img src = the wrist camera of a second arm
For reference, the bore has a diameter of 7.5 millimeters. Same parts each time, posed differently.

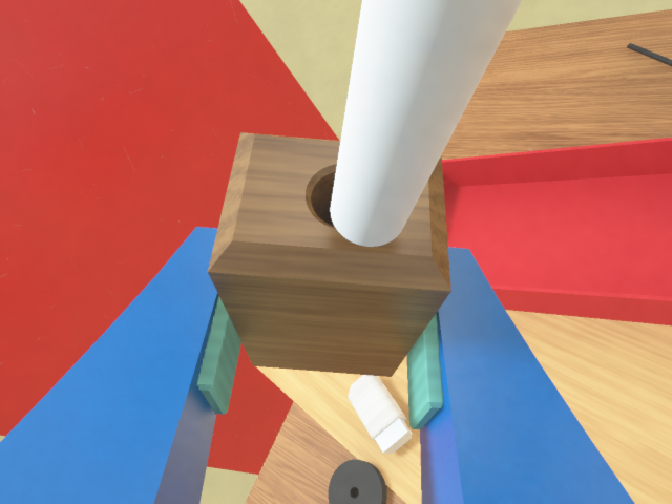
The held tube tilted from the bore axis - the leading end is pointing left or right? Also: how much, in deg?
3.2° left

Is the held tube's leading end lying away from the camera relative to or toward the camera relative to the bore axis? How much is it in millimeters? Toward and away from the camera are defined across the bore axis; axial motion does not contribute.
3.4 mm toward

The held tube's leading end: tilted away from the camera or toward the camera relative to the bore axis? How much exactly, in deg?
5.5° away

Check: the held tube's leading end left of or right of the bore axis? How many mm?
2.4 mm right
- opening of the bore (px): (346, 195)
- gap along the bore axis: 2.6 mm

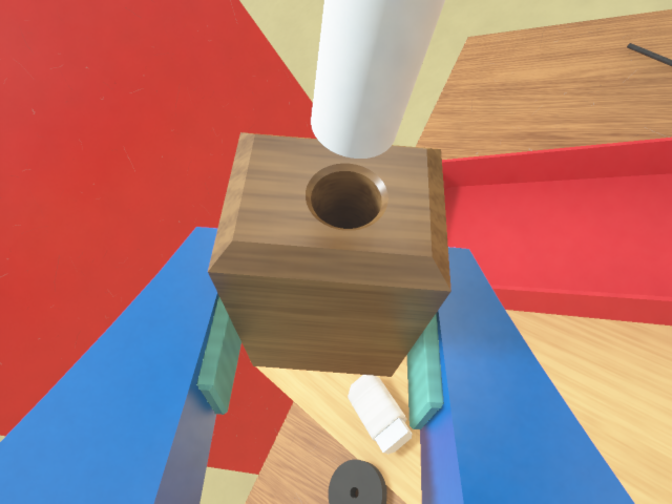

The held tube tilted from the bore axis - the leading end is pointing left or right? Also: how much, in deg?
5.0° left

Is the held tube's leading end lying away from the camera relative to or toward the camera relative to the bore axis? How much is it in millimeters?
0.0 mm

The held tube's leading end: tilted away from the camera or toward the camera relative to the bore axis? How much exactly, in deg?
0.2° away

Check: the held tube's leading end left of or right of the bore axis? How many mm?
0.1 mm left
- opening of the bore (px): (346, 195)
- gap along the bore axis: 9.9 mm

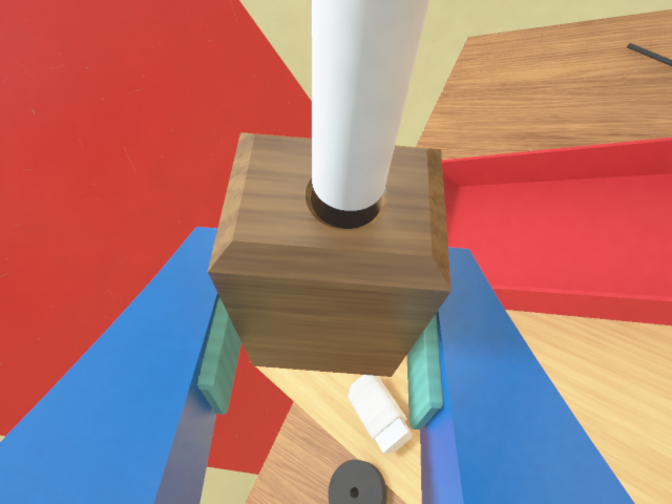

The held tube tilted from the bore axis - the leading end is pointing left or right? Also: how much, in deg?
0.0°

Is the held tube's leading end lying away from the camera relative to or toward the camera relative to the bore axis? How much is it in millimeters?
0.0 mm

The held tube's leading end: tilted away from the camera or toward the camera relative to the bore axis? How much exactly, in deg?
0.0°

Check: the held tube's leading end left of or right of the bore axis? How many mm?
0.0 mm
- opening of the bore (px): (346, 195)
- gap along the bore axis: 2.5 mm

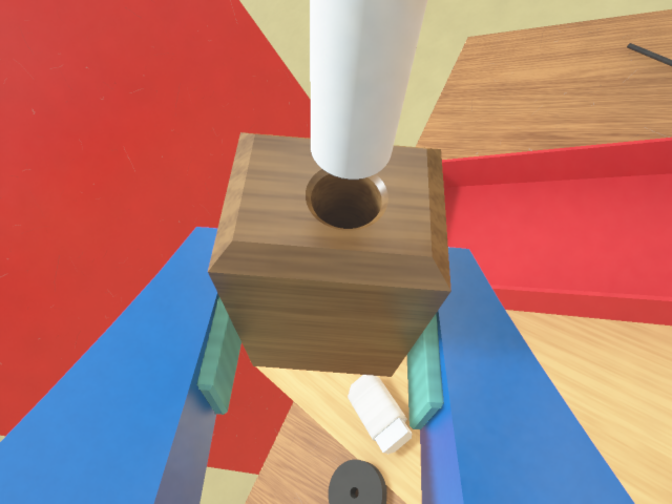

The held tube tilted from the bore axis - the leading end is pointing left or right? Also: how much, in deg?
0.1° left

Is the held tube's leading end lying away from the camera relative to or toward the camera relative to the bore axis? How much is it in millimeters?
0.0 mm

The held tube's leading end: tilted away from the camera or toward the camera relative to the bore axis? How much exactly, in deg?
0.1° away

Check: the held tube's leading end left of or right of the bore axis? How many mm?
0.1 mm left
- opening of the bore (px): (346, 195)
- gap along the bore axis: 7.2 mm

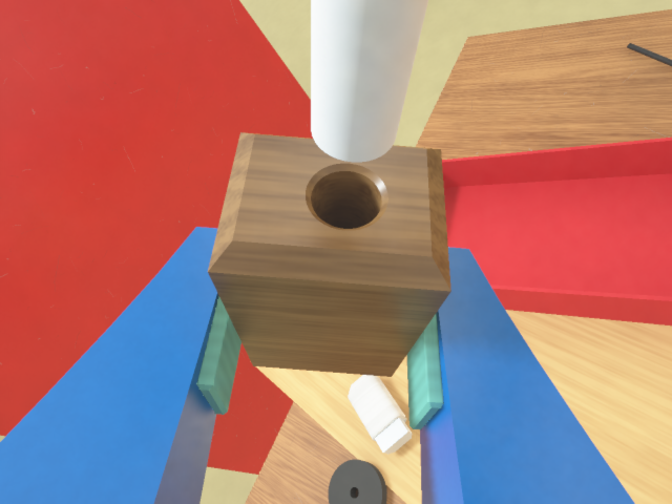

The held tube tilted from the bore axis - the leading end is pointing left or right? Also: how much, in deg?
0.1° left

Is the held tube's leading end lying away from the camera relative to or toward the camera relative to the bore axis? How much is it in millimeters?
0.0 mm

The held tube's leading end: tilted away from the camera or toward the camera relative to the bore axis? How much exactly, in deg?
0.2° toward

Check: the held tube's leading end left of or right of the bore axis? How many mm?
0.0 mm
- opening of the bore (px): (346, 195)
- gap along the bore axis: 9.3 mm

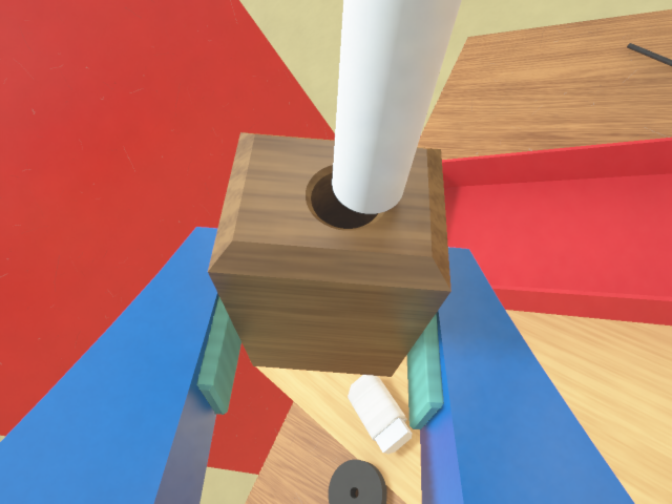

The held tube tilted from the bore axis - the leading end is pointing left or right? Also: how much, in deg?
0.0°

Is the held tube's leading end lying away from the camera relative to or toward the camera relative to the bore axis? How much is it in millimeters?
0.5 mm away

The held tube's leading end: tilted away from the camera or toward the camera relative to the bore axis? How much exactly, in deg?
0.0°

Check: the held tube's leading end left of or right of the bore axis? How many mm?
2.0 mm right
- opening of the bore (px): (346, 195)
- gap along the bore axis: 1.7 mm

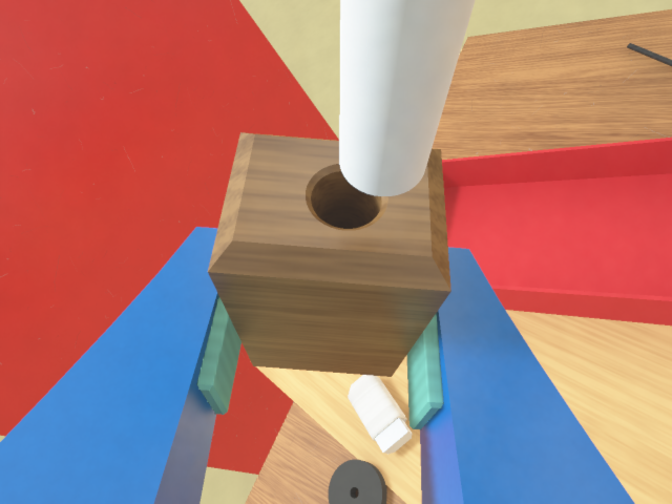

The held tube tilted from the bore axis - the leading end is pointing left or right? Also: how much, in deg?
2.5° right

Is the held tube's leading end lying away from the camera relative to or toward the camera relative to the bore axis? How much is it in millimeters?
2.2 mm toward

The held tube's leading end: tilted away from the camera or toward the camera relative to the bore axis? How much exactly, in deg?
2.9° away

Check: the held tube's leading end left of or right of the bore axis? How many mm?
2.8 mm right
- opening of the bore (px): (346, 195)
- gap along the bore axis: 8.5 mm

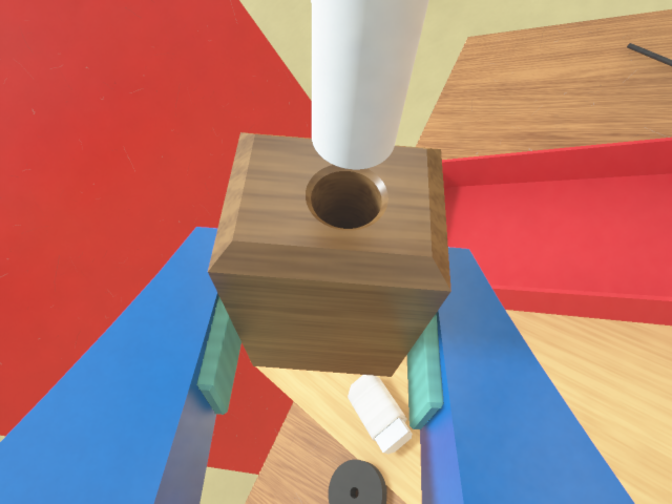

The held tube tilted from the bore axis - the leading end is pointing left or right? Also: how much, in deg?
0.0°

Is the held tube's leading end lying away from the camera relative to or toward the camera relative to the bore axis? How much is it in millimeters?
0.0 mm

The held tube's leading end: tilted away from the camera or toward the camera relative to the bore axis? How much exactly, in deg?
0.0°

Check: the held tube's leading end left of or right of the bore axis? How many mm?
0.0 mm
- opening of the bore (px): (346, 195)
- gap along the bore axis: 8.5 mm
